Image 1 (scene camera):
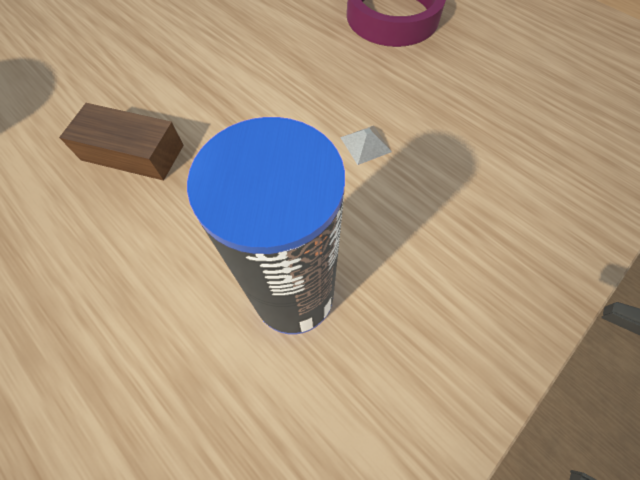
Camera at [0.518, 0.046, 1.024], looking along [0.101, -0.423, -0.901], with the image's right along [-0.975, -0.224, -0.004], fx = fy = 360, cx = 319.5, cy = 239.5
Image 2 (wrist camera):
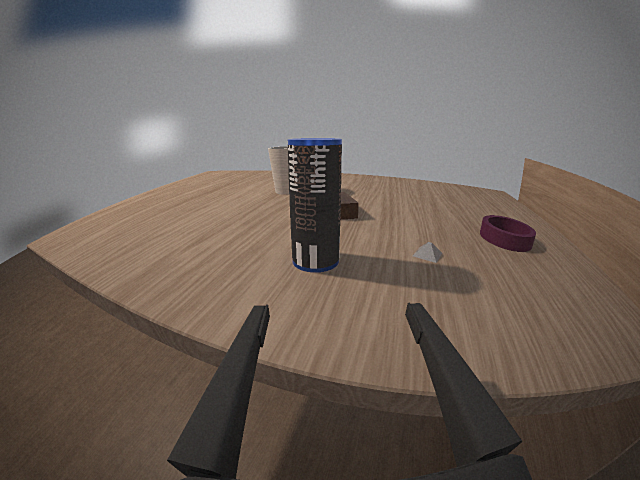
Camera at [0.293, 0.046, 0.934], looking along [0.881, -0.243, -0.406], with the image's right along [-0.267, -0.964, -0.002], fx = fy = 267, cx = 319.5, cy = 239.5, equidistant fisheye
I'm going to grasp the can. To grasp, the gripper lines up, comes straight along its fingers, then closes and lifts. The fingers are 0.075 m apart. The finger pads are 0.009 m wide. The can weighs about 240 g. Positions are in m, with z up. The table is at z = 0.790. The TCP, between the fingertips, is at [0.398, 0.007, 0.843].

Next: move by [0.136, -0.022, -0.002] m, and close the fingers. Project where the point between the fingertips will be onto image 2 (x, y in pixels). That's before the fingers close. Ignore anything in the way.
[314, 224]

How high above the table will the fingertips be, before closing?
0.051 m

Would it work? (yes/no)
no
